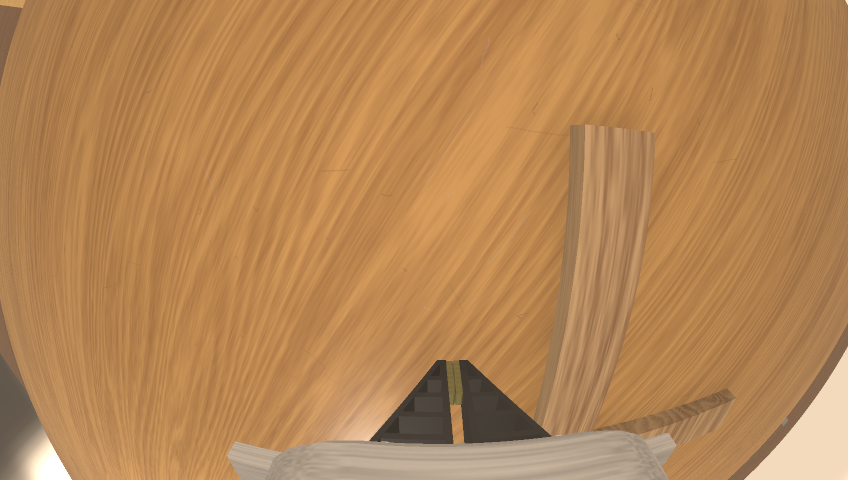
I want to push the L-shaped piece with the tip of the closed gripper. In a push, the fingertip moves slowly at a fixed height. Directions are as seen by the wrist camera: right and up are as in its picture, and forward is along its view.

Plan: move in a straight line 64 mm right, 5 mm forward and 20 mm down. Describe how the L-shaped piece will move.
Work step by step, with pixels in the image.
The push goes from [451, 366] to [599, 392].
In the image, it goes mostly right.
The center of mass is at [624, 395].
The push's line passes through the center of mass.
Pushing right, through the center of mass, slides it with almost no turn.
Answer: It slides along with almost no turn.

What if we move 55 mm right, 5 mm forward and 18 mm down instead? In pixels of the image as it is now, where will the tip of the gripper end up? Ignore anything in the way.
[579, 392]
